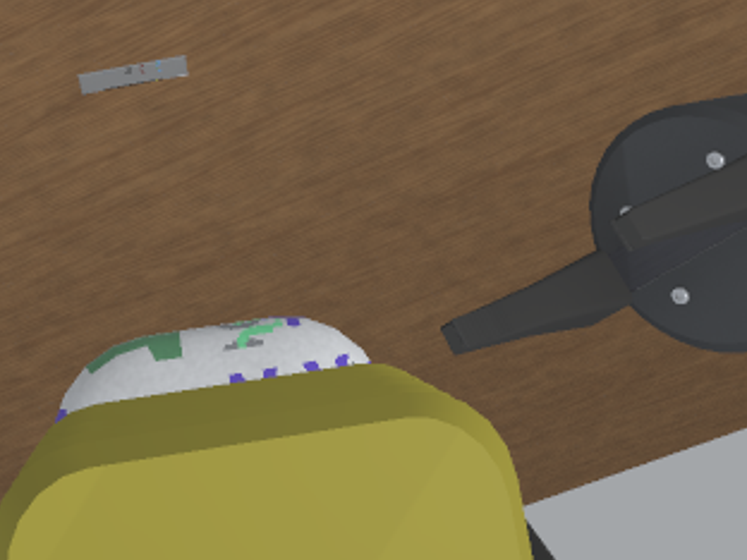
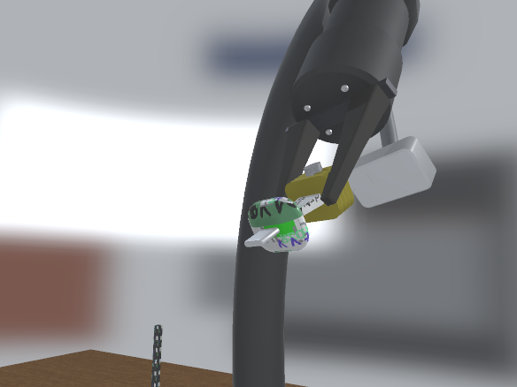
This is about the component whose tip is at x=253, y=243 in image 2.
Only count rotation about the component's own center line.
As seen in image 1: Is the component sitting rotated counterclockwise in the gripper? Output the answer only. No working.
Yes
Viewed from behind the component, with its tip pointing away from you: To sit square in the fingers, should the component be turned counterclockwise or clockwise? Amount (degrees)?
Clockwise, 4.7 degrees
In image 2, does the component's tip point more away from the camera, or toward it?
Toward
